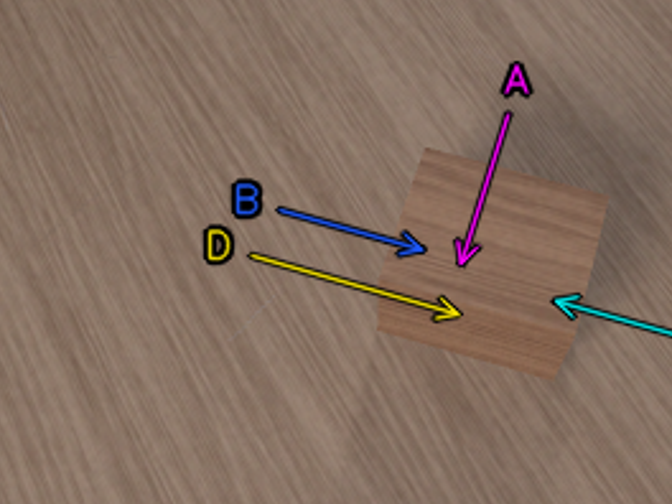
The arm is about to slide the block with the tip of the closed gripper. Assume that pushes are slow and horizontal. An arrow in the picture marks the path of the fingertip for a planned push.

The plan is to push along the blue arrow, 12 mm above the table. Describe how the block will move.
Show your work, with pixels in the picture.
The push goes from (279, 210) to (421, 249).
In the picture, it goes mostly right.
The center of mass is at (489, 265).
The push's line passes through the center of mass.
Pushing right, through the center of mass, slides it with almost no turn.
Answer: It slides along with almost no turn.
